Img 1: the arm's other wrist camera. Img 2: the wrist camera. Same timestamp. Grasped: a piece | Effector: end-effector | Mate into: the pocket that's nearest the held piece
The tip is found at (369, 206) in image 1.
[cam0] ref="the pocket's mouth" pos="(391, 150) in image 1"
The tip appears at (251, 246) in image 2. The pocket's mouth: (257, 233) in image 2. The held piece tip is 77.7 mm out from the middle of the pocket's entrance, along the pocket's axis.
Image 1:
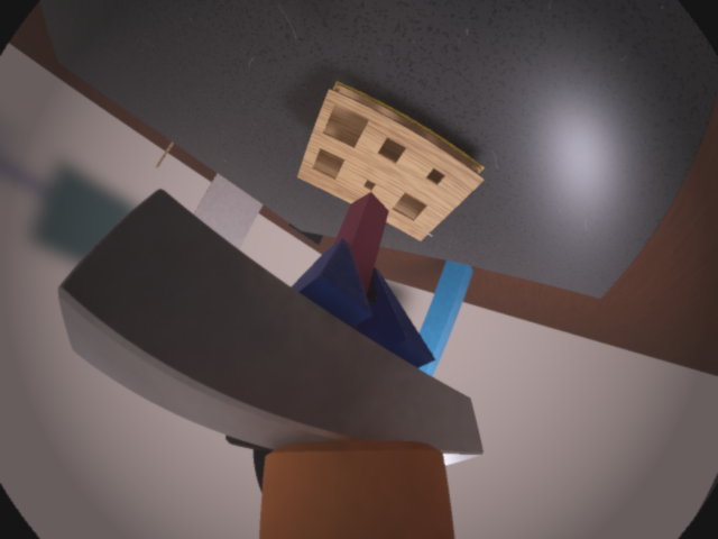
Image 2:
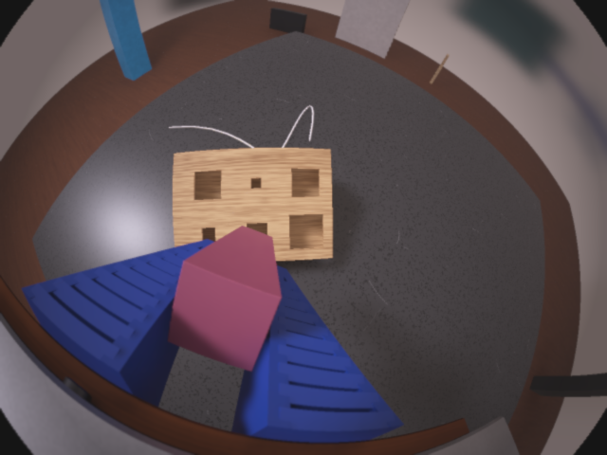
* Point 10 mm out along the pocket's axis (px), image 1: (389, 156)
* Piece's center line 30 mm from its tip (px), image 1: (358, 240)
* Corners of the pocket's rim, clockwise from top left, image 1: (387, 137), (406, 148), (395, 163), (377, 153)
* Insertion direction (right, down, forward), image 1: [0.26, -0.79, 0.56]
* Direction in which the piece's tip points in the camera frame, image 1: [0.25, -0.79, 0.57]
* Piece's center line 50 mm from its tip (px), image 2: (240, 271)
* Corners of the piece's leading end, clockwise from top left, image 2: (242, 225), (272, 236), (261, 266), (231, 255)
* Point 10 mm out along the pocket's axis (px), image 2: (256, 234)
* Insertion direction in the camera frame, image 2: [-0.17, -0.07, 0.98]
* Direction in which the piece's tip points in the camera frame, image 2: [-0.16, -0.08, 0.98]
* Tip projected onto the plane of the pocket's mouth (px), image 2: (257, 232)
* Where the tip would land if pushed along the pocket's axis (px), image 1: (390, 151)
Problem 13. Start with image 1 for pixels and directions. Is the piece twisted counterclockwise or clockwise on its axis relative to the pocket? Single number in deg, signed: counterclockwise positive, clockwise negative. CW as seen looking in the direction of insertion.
-23
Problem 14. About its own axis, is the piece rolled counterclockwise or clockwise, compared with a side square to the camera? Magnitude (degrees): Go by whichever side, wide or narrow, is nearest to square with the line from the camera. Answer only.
Clockwise, 34 degrees
